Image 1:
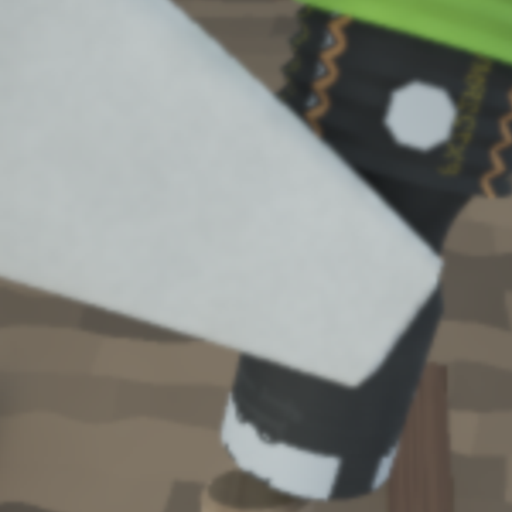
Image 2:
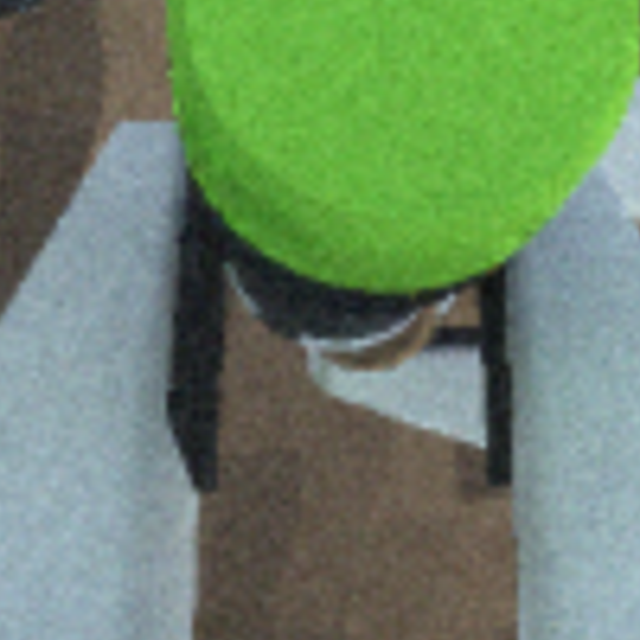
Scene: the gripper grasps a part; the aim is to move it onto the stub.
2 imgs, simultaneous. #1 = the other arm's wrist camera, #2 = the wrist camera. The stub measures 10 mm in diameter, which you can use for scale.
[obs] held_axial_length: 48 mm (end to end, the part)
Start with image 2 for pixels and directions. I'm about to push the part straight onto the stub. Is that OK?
Not yet. Swing the part's back end 7 degrees to the left and 15 degrees toward the bottom of the picture, pivoting on its leading end. Shift the part 0.22 cm to the right and 0.44 cm toward the bottom of the picture. Then slide it straight on.
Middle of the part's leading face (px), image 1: (305, 451)
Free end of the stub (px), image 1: (256, 487)
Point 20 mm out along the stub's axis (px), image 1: (246, 261)
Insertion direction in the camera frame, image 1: [0.02, 0.91, 0.40]
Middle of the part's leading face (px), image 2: (334, 244)
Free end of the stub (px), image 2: (366, 304)
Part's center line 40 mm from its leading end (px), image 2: (391, 65)
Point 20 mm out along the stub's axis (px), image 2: (350, 331)
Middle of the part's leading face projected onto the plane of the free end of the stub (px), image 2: (336, 243)
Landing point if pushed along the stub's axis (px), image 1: (305, 474)
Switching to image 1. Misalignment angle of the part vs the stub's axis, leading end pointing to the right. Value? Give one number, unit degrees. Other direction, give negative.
-15
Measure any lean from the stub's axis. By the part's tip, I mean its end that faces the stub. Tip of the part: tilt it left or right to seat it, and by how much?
Right by 15°
